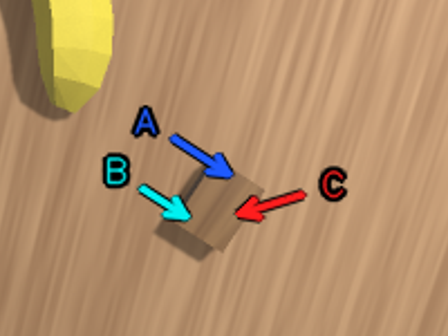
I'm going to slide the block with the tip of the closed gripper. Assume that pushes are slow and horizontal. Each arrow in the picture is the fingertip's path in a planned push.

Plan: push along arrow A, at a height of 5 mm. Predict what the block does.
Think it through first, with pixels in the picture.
The push goes from (174, 138) to (228, 173).
In the picture, it goes mostly right.
The center of mass is at (216, 204).
The push's line passes above the center of mass.
Pushing right, above the center of mass, turns it clockwise.
Answer: It slides, and turns clockwise by about 30° (seen from above).
